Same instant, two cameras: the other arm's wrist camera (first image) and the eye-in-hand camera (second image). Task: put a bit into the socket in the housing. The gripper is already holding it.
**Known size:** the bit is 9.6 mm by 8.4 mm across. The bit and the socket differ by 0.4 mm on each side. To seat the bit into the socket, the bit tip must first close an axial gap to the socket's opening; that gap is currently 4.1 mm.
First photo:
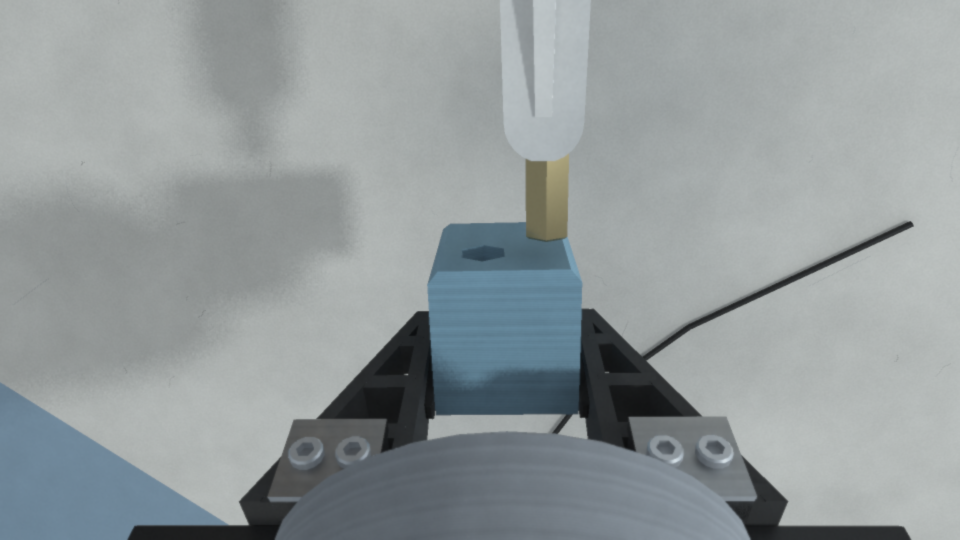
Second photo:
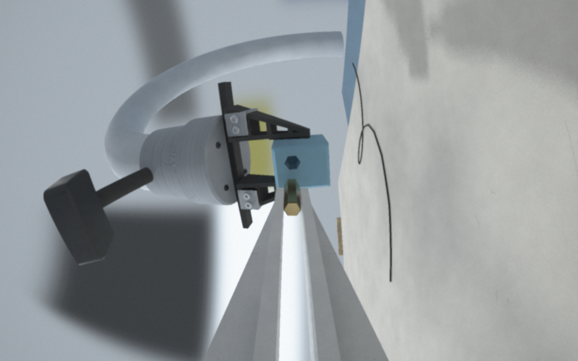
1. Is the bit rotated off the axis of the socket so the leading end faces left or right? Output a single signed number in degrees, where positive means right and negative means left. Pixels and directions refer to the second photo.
0.0
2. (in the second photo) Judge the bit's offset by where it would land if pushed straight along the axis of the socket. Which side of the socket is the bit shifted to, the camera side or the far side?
The far side, 13.4 mm.
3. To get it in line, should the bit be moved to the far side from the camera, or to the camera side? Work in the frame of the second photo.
To the camera side, 13.4 mm.
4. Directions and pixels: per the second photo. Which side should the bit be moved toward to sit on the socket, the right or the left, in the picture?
right
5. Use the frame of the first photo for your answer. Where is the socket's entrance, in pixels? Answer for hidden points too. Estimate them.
(482, 252)
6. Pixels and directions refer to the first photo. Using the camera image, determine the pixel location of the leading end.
(546, 235)
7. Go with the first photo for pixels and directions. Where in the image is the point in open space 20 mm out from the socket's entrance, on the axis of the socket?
(479, 158)
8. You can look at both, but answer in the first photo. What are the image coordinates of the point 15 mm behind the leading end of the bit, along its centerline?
(547, 163)
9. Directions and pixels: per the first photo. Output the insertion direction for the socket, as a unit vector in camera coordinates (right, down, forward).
[0.03, 0.93, 0.36]
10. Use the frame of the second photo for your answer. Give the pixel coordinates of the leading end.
(291, 184)
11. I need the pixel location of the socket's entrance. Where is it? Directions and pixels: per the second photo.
(292, 162)
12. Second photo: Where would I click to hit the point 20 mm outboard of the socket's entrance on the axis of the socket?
(292, 173)
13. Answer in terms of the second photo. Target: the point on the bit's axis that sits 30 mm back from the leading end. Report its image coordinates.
(292, 206)
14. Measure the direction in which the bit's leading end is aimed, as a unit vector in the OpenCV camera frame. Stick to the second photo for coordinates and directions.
[0.00, -0.37, 0.93]
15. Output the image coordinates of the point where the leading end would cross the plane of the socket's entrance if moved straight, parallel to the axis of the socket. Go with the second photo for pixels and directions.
(291, 182)
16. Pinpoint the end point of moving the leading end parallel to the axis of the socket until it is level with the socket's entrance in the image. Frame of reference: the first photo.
(546, 254)
